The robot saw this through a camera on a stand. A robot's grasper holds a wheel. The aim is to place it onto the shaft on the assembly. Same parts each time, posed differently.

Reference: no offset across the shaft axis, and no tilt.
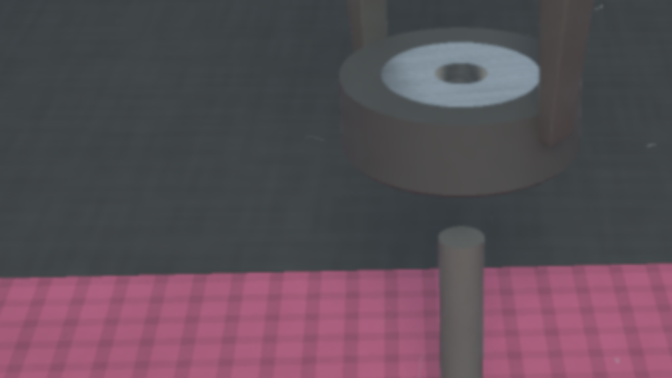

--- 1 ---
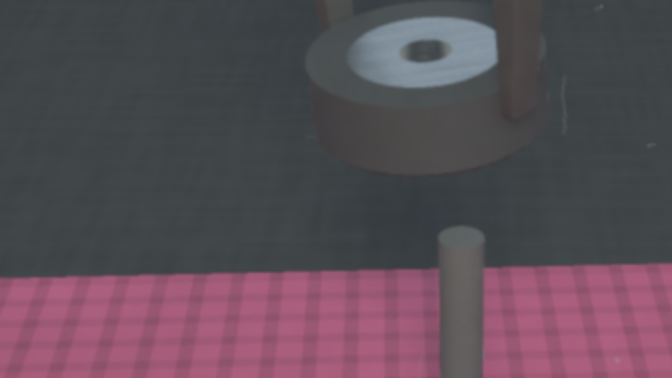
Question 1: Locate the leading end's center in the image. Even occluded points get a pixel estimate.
[431, 119]
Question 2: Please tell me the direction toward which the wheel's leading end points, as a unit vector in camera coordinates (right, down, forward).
[0.05, 0.82, 0.56]

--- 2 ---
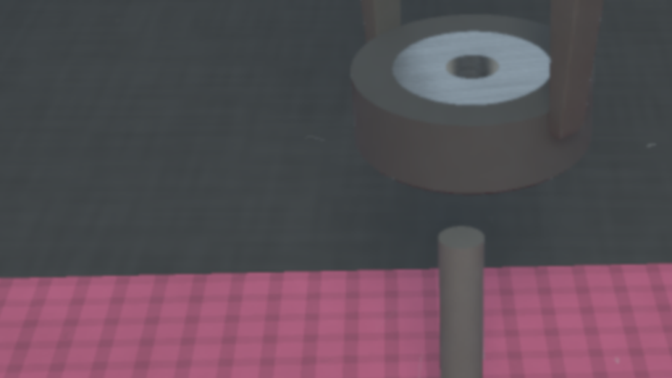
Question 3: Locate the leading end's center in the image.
[473, 134]
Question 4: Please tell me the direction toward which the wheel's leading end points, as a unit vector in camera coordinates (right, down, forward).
[0.00, 0.82, 0.57]

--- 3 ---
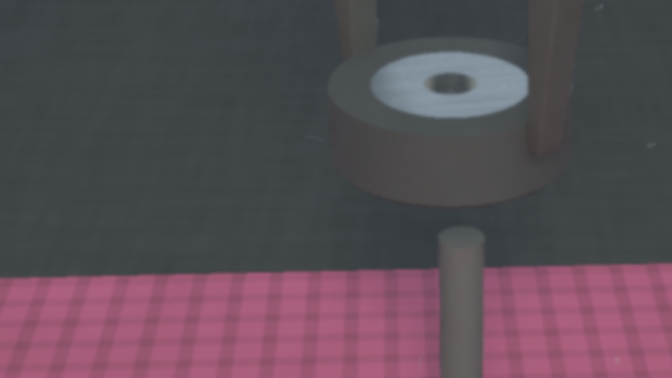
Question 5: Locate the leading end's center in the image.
[450, 153]
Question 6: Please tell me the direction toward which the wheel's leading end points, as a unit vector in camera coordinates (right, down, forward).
[-0.02, 0.86, 0.52]

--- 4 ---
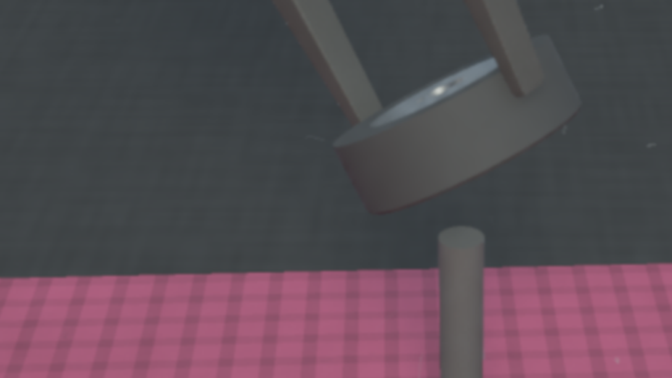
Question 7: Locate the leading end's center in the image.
[475, 158]
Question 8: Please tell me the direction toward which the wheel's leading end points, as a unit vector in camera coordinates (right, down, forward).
[0.44, 0.87, 0.23]

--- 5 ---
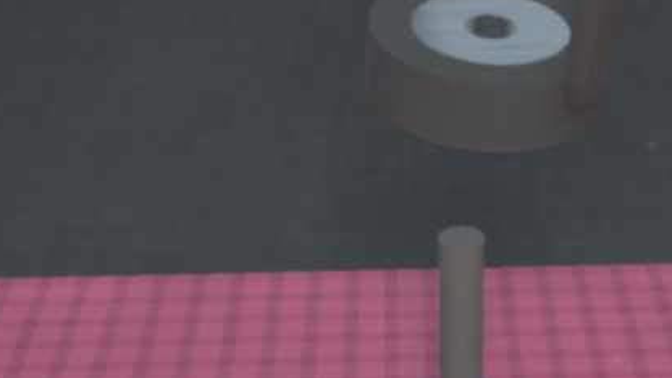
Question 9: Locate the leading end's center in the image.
[484, 95]
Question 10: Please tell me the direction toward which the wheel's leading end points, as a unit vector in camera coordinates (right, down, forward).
[-0.09, 0.81, 0.58]

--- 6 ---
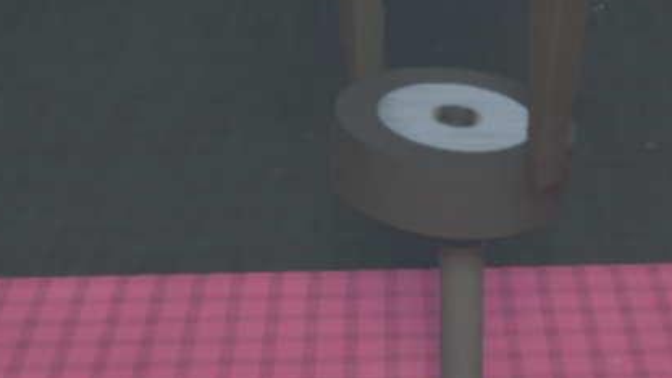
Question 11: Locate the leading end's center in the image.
[448, 184]
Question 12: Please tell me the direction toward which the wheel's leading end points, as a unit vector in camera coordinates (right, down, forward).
[-0.13, 0.86, 0.50]

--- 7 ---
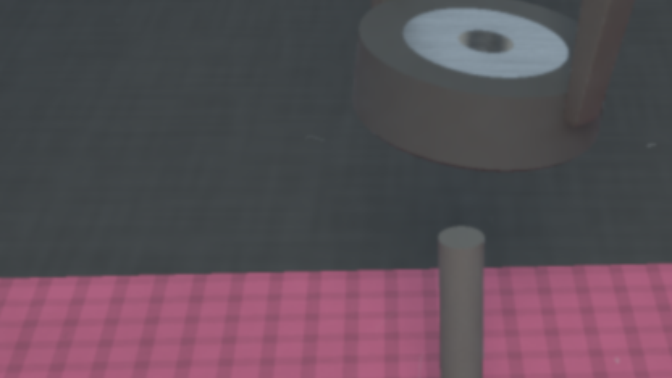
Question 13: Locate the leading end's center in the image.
[476, 114]
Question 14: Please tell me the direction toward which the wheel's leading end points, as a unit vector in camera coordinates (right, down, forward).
[-0.14, 0.84, 0.52]
